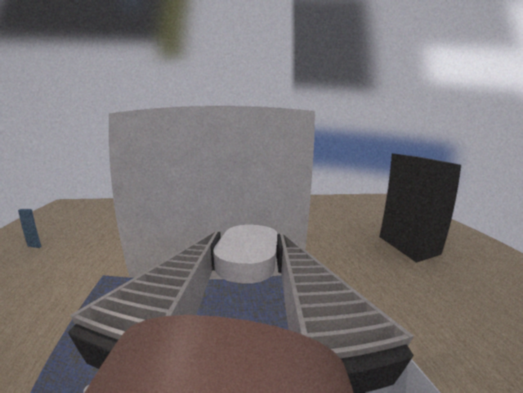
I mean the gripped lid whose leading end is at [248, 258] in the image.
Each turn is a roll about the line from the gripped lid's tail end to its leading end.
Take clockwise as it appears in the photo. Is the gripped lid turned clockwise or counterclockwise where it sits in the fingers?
clockwise
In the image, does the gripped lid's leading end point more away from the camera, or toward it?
away
